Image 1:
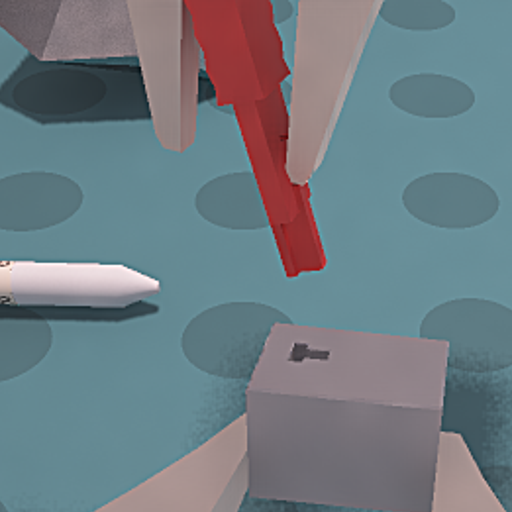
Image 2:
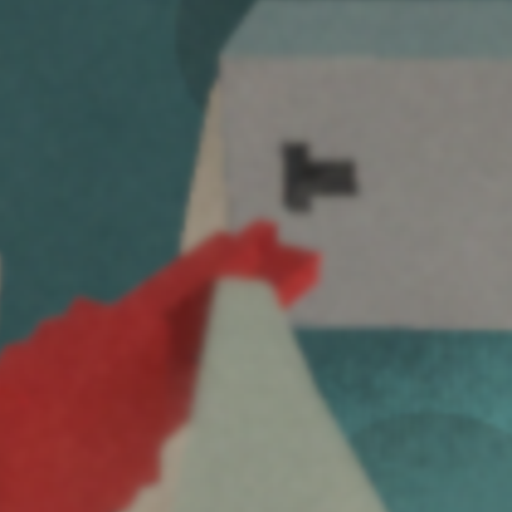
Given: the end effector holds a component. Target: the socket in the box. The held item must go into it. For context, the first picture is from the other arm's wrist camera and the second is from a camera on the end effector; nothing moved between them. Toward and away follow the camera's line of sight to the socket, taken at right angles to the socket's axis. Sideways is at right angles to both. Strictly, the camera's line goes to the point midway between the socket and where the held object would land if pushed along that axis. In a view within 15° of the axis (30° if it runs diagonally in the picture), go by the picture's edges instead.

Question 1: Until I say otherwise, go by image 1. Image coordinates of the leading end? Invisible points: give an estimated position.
(308, 268)
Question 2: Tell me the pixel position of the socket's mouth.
(310, 353)
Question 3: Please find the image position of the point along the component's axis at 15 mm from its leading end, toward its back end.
(270, 141)
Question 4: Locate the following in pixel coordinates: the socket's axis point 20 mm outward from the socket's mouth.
(312, 197)
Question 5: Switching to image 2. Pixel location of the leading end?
(289, 258)
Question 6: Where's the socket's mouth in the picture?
(319, 179)
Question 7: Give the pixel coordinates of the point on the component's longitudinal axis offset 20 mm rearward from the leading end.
(124, 386)
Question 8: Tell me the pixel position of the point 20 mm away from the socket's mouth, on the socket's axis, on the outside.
(267, 288)
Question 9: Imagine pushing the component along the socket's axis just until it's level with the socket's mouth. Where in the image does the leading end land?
(318, 196)
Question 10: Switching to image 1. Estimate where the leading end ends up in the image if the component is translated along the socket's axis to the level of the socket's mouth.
(307, 357)
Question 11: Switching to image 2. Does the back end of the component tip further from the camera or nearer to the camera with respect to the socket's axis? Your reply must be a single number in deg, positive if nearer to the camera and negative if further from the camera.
-9
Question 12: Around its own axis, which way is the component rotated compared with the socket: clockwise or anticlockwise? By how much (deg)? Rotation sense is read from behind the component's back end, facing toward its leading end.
clockwise, 8°
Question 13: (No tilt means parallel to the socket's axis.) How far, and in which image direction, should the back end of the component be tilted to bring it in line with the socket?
14° to the right
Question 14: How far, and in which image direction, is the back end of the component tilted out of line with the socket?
14° to the left
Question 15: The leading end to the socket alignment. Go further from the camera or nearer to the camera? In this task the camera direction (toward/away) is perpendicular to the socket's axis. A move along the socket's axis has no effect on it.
nearer
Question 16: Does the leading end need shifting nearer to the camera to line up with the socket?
yes
